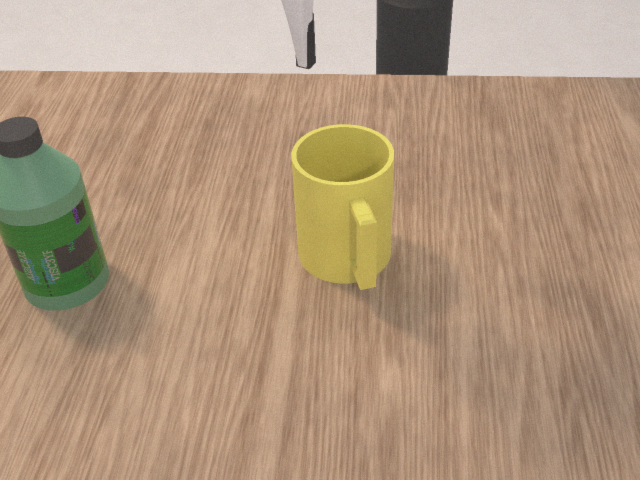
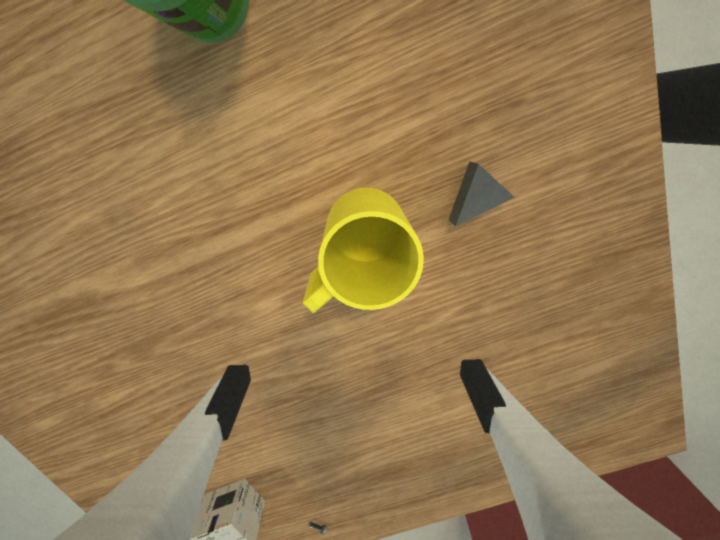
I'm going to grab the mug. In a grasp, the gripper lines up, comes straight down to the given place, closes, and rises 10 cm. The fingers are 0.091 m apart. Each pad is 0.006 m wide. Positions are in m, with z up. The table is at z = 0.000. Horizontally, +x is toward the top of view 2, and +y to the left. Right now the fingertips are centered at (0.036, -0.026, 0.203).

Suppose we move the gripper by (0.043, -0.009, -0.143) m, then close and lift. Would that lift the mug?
No.

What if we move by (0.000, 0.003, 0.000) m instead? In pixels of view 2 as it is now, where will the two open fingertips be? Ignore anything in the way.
(242, 373) and (452, 367)

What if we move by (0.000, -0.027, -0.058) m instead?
(322, 308) and (477, 304)
